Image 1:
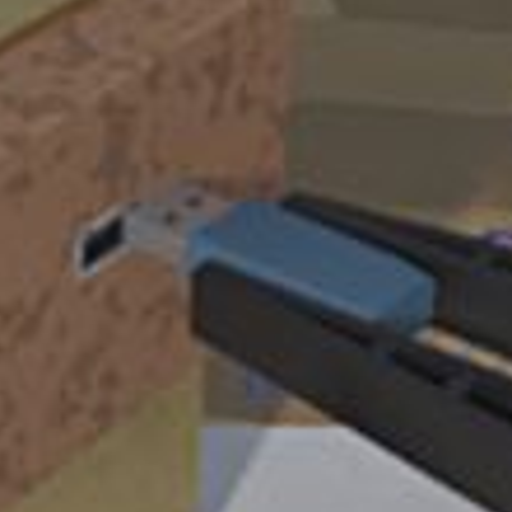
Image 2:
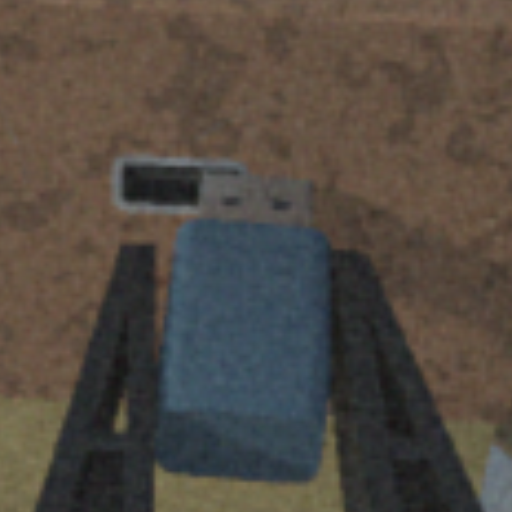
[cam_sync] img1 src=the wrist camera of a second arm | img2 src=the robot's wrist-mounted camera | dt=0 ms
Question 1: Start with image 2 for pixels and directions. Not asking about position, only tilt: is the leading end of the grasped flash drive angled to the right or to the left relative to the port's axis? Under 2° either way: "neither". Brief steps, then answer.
Leading end at (256, 191)
30 mm back along its center line: (244, 363)
If it were straight, that would be at (258, 366)
The difference has a component of 14.8 px to the left
At about 10.64 px/mm, that's 14.8 / 10.64 = 1.4 mm
Its back end leans asin(1.4 / 30) = 3° that way, so its leading end points to the right
So: right

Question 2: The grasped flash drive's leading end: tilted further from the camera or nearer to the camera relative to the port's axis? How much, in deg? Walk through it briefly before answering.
If it were straight, the grasped flash drive would be seen about 34° from end-on
It's seen about 33° from end-on
Its back end leans 34 - 33 = 1° nearer to the camera, so its leading end points further from the camera
So: further, 1°

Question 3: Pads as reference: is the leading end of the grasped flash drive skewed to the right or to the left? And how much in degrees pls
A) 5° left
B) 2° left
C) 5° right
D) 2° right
C

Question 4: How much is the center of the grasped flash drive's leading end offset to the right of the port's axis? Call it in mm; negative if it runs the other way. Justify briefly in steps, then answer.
Leading end at (256, 191), port at (180, 186)
Gap along the axis ≈ 0.4 mm
Pushed straight in, it lands at (256, 189)
Its miss has a component of 76.5 px to the right
Scale that way ≈ 9.11 px/mm
Offset = 76.5 / 9.11 = 8.4 mm
So: 8.4

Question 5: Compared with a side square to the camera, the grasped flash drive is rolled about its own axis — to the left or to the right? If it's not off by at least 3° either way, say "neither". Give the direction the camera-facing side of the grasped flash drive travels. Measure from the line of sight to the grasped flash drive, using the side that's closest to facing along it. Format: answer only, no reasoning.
neither
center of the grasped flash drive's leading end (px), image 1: (151, 210)
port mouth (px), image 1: (110, 236)
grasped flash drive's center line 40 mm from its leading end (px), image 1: (389, 317)
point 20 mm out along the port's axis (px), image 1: (230, 288)
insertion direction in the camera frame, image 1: [-0.79, -0.42, 0.44]
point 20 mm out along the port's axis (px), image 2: (173, 295)
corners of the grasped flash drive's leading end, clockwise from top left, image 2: (203, 170), (313, 179), (309, 213), (201, 204)
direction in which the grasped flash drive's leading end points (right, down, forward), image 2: [0.07, -0.57, 0.82]
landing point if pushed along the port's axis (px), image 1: (148, 209)
